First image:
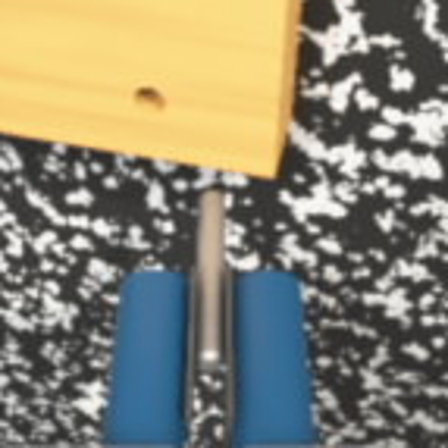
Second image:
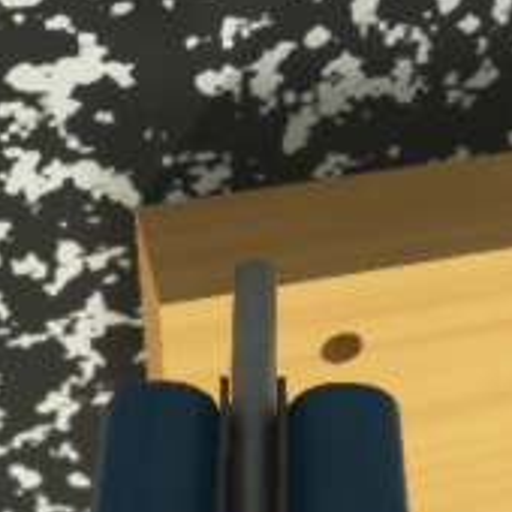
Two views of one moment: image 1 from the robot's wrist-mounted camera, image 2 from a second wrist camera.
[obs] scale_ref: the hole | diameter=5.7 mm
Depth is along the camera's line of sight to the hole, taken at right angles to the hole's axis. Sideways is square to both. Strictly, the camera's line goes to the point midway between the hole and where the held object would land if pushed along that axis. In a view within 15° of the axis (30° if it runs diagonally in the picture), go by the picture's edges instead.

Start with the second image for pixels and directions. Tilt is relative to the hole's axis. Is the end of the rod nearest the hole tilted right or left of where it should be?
right
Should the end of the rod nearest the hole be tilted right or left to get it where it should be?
left
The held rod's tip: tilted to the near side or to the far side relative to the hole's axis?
Far side
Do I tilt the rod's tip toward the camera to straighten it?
Yes.
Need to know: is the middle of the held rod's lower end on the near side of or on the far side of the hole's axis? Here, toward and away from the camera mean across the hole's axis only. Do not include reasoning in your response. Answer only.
Near side
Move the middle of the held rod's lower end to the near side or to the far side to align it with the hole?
Far side
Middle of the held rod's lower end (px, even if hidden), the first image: [212, 197]
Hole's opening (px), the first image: [149, 100]
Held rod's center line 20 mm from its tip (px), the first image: [211, 280]
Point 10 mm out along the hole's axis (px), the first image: [131, 135]
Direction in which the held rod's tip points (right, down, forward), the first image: [-0.02, -0.67, 0.74]
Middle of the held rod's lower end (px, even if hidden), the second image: [255, 269]
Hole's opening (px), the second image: [341, 348]
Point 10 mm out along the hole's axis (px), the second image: [364, 408]
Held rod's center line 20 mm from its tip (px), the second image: [253, 403]
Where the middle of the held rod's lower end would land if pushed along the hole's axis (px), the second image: [251, 257]
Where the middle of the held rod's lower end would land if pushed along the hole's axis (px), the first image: [214, 190]
